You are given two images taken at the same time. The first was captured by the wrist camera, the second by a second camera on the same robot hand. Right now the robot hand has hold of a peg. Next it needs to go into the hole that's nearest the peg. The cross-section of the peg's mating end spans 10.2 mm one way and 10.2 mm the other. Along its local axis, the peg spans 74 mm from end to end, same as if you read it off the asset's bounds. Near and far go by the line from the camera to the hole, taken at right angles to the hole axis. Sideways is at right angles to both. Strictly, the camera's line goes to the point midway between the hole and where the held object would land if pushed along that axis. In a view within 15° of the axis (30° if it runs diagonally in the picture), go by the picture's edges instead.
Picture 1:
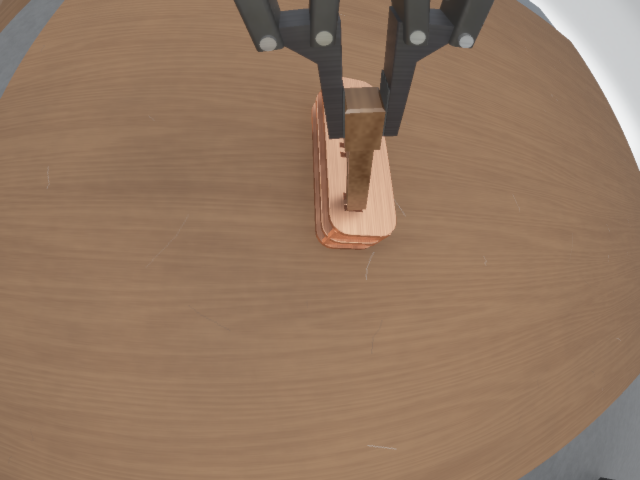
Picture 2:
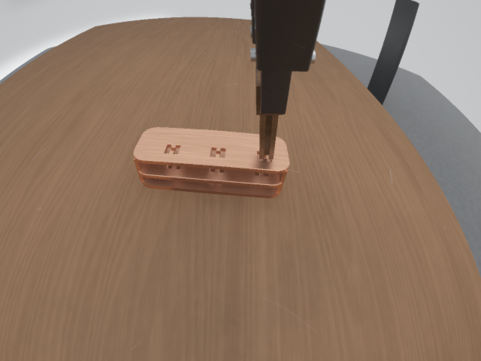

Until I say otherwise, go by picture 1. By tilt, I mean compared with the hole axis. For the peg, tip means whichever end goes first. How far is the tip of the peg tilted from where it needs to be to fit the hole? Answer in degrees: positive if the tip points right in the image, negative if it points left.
+19°
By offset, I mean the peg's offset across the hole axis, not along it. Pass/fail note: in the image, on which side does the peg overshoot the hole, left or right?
Right
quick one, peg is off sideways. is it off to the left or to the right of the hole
to the right
